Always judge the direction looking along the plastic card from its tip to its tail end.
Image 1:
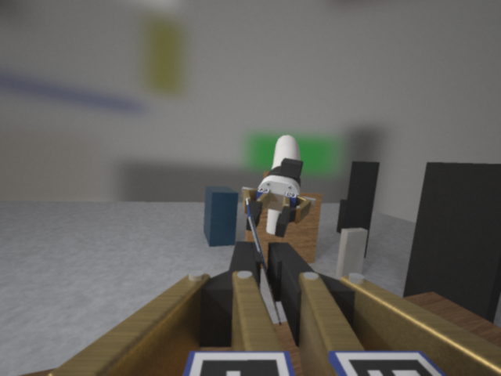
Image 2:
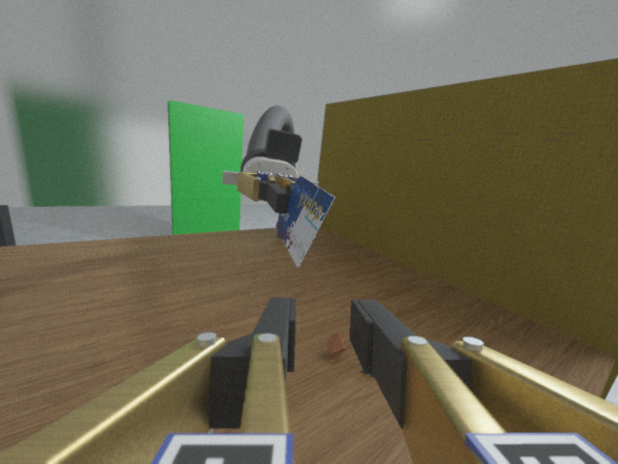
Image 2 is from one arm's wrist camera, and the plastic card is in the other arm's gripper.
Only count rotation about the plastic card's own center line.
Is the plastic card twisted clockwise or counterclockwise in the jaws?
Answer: clockwise
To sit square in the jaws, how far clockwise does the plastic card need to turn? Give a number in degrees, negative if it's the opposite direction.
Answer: -18
